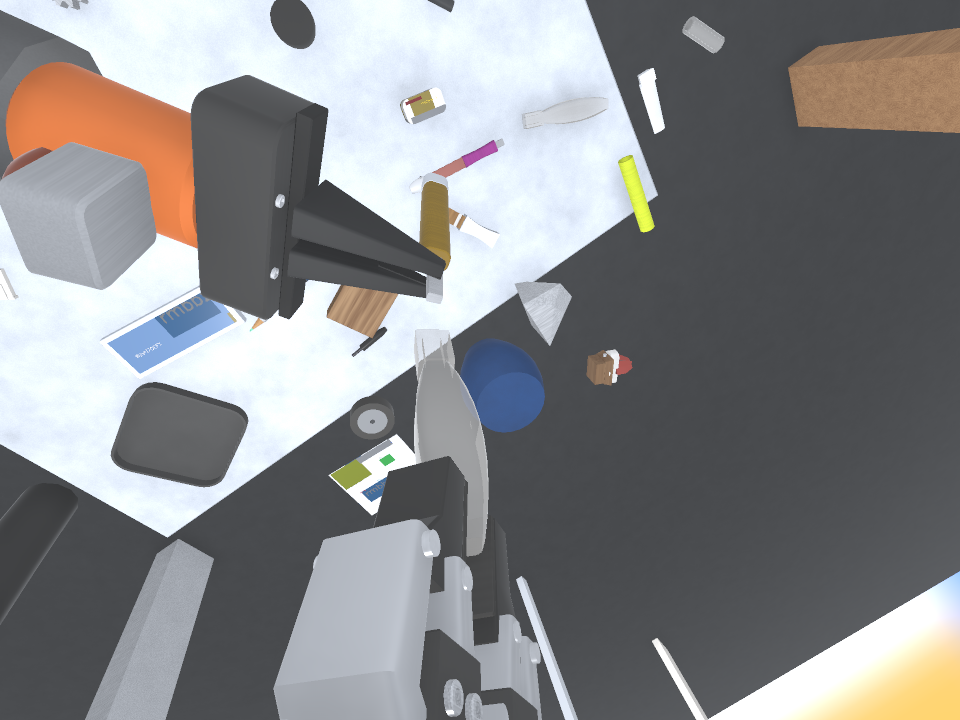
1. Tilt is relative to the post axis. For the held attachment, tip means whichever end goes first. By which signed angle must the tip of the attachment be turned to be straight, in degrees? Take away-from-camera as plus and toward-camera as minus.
-5°

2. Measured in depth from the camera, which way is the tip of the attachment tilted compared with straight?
Away from the camera

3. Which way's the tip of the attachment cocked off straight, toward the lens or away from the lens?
Away

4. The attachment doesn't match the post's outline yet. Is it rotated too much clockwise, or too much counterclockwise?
It's rotated too much counterclockwise.

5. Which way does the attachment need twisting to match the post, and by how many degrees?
Clockwise, 12°

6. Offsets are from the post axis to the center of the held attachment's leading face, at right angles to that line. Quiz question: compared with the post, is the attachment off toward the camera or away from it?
Toward it

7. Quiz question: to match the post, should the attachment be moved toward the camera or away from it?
Away from it

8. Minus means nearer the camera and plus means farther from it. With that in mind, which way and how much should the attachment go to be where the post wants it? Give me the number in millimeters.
+0.9 mm

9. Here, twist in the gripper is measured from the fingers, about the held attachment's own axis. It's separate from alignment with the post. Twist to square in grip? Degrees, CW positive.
-30°

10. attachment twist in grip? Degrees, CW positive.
+30°

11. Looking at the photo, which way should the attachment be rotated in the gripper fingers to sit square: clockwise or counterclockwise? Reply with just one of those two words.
counterclockwise

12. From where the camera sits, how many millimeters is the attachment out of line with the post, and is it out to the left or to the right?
1.2 mm, to the left

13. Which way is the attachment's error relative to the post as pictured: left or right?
Left

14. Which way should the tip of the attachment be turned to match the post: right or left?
Right

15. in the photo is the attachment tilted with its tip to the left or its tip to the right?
left
